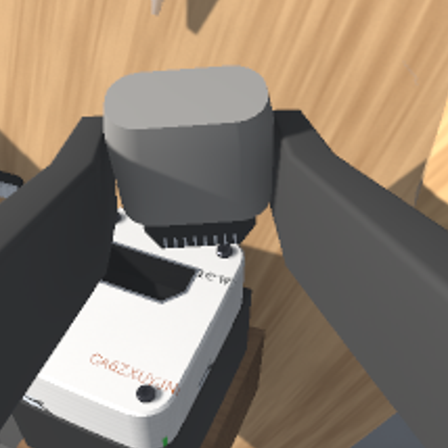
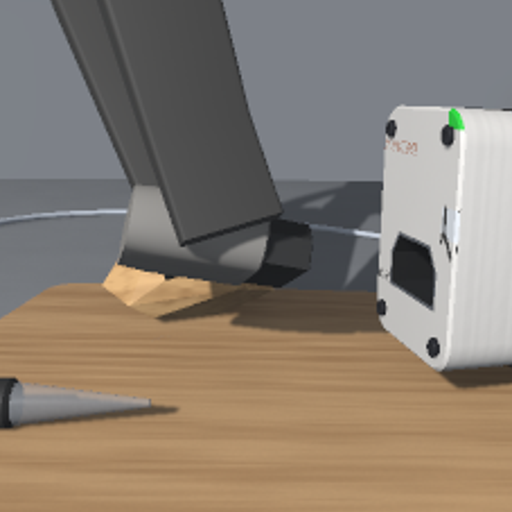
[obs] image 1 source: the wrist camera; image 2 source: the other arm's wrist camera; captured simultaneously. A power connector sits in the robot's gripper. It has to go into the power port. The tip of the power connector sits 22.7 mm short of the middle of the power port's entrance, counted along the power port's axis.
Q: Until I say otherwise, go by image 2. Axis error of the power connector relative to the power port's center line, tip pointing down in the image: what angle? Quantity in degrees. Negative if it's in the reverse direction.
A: 11
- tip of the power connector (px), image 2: (297, 256)
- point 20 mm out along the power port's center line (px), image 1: (134, 214)
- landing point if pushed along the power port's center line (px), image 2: (387, 254)
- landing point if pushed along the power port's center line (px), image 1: (200, 291)
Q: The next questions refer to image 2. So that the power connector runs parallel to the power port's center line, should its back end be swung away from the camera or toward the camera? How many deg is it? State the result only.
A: 2° away
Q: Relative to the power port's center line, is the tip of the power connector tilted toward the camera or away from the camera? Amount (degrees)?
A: 2° away
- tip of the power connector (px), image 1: (200, 224)
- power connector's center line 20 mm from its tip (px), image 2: (211, 241)
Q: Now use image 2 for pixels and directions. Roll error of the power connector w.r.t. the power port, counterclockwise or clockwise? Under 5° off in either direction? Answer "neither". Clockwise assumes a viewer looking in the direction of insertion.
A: counterclockwise
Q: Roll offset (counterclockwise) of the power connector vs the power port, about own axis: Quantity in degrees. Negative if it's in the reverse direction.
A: 24
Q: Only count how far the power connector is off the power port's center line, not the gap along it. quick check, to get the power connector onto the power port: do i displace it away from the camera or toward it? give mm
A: toward the camera, 15 mm
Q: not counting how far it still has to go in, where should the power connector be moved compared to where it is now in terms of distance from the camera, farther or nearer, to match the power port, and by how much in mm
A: nearer, 15 mm
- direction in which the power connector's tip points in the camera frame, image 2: [0.91, 0.17, 0.38]
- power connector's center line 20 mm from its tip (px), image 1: (193, 164)
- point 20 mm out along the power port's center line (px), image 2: (326, 270)
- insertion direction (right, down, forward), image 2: [0.93, -0.02, 0.36]
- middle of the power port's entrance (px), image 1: (140, 272)
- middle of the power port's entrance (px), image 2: (412, 267)
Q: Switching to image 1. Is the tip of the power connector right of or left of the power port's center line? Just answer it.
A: right
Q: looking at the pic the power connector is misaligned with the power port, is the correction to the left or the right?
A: to the left
